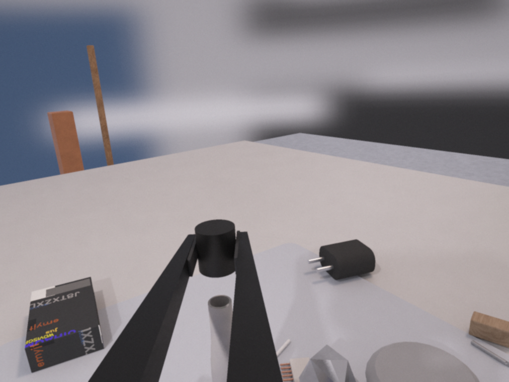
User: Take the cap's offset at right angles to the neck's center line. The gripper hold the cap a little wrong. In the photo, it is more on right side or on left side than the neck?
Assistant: Right side

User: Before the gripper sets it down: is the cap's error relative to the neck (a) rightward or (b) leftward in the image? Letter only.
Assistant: a
